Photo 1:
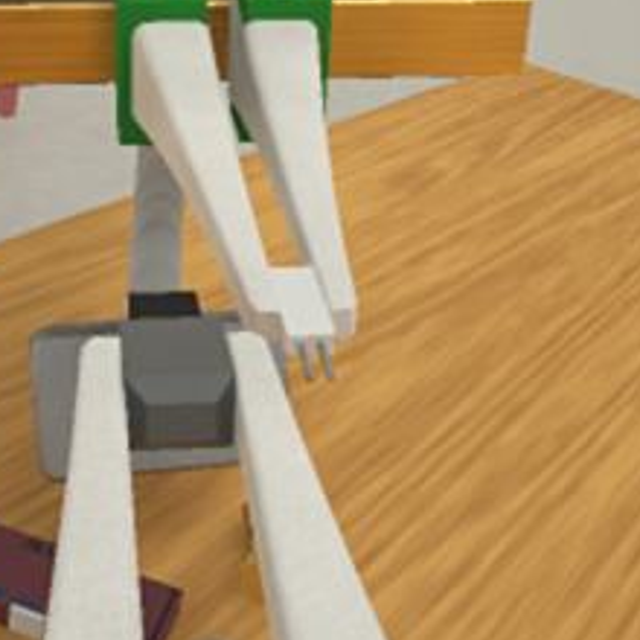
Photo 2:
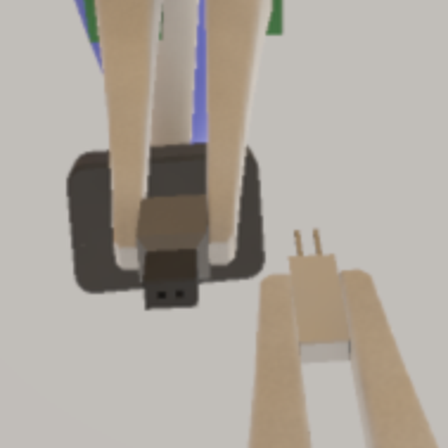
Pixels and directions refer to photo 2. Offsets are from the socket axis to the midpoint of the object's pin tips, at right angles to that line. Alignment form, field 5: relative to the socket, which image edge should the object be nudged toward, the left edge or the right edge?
Left edge
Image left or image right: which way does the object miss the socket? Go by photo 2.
Image right
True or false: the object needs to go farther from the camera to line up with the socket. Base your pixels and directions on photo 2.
True
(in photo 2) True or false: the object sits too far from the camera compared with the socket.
False
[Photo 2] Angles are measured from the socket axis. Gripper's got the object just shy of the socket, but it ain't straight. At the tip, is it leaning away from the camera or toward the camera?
Toward
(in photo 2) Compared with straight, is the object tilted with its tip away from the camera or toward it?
It's tilted with its tip toward the camera.
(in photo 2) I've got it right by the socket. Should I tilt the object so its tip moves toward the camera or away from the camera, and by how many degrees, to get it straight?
Tip away from the camera, 7°
